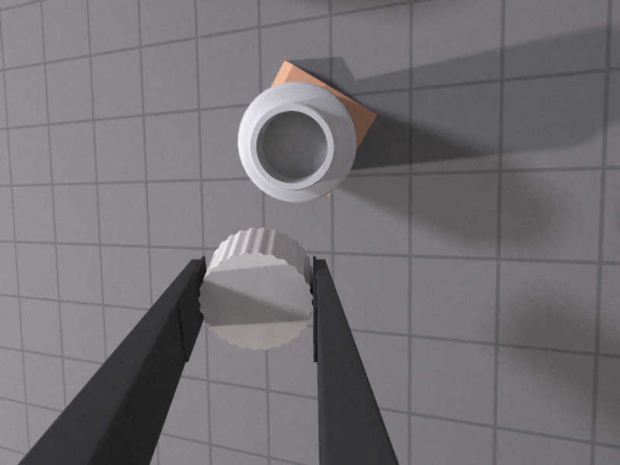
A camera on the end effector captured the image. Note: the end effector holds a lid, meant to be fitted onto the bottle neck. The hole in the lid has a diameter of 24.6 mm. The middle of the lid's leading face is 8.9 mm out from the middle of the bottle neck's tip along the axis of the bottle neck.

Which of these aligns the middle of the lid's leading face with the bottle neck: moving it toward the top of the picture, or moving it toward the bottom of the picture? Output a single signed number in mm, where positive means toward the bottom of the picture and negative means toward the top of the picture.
-33.8
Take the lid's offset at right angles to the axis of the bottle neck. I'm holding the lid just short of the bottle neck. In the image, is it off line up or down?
down
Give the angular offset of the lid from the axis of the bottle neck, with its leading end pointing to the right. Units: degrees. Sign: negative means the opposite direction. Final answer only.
-4
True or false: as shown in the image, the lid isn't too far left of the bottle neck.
False
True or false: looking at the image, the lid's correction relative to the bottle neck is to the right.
True
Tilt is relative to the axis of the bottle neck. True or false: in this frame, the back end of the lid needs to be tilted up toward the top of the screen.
True
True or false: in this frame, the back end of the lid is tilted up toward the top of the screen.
False
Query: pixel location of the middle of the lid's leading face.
(261, 274)
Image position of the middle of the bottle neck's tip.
(291, 147)
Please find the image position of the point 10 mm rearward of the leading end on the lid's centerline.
(258, 293)
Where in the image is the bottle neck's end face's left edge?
(250, 147)
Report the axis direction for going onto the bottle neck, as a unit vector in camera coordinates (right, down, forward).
[0.08, -0.26, 0.96]
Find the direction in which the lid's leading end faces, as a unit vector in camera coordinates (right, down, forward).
[0.00, -0.41, 0.91]
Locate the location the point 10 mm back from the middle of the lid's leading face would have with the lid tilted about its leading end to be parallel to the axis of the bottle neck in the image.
(254, 288)
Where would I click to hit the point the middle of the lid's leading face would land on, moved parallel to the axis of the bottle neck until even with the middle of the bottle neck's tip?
(267, 263)
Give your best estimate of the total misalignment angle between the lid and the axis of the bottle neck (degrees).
10°
